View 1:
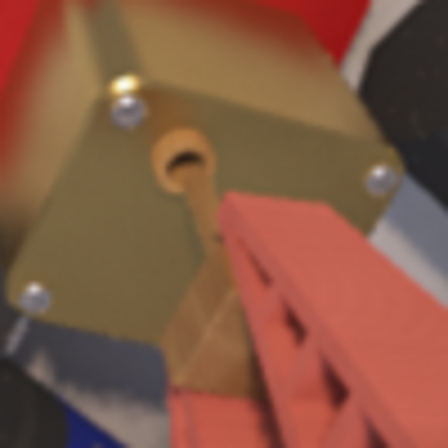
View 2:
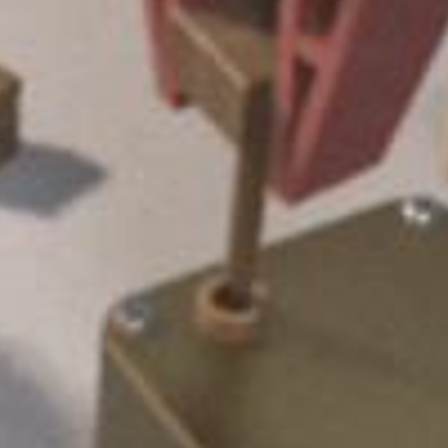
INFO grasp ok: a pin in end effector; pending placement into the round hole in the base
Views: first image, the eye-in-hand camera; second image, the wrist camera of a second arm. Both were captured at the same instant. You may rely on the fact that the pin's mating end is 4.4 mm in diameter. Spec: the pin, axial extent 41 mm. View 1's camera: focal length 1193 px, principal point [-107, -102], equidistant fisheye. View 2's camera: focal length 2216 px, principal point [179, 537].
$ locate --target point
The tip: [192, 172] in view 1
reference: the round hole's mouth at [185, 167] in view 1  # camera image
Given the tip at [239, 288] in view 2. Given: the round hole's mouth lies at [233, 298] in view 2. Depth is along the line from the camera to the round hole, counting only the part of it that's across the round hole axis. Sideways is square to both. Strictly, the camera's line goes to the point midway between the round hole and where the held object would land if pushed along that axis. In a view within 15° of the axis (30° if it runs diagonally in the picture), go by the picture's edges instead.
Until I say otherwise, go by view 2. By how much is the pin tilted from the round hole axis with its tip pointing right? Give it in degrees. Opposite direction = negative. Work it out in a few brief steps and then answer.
Tip at [239, 288]
30 mm back along its center line: [259, 101]
If it were straight, that would be at [260, 101]
The difference has a component of 0.9 px left
At about 8.46 px/mm, that's 0.9 / 8.46 = 0.1 mm
Its rear end leans asin(0.1 / 30) = 0° that way
Answer: 0
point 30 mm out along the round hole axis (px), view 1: [233, 291]
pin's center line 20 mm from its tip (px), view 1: [223, 252]
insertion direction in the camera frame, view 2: [-0.06, 0.66, 0.75]
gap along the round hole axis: 1.2 mm
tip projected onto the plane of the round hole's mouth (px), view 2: [238, 295]
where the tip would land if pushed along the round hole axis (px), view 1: [191, 168]

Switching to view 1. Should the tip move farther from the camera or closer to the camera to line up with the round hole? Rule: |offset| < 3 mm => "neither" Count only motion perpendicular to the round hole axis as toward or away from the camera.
neither

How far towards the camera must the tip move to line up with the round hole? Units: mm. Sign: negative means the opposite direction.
0.5

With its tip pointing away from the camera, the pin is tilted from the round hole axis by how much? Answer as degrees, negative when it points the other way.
0

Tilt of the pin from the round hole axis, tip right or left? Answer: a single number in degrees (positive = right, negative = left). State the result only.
0
